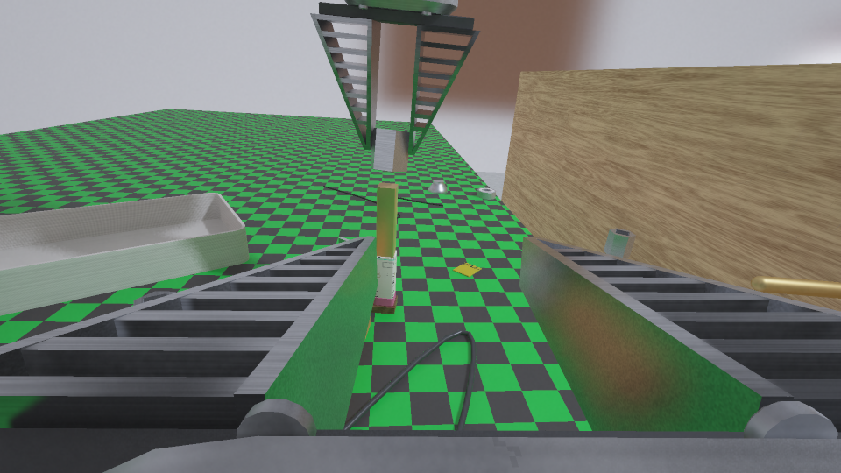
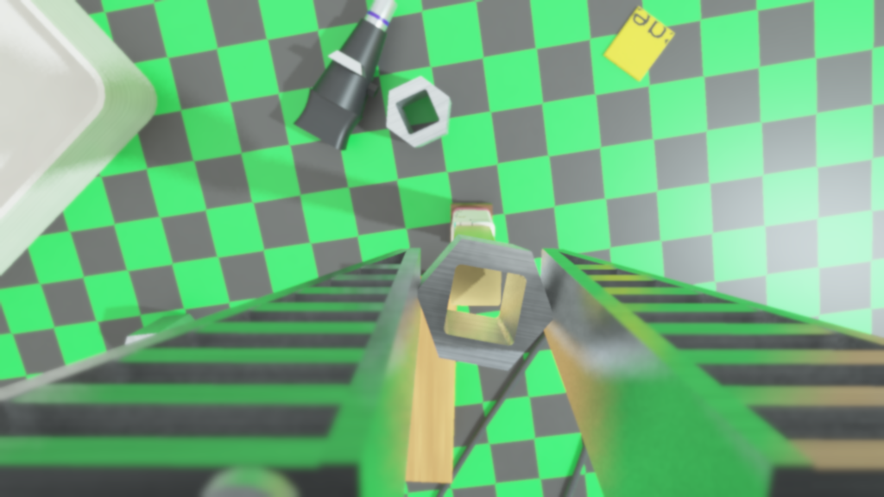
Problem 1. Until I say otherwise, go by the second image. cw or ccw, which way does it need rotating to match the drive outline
ccw

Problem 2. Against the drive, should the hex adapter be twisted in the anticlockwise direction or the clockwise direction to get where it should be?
anticlockwise

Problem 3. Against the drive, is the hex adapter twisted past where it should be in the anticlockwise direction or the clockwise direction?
clockwise

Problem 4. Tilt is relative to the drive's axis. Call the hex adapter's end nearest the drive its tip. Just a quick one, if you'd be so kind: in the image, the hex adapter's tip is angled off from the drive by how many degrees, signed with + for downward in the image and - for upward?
+8°

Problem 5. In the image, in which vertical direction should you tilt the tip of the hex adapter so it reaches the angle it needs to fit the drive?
Up

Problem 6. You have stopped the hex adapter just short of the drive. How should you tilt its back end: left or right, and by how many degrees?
Left, 2°

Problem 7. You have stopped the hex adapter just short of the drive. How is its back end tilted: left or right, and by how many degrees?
Right, 2°

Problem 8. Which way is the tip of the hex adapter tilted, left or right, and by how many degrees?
Left, 2 degrees

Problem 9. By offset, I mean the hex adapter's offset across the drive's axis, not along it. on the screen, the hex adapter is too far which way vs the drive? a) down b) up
b

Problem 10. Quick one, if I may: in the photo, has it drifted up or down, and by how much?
Up, 2 mm
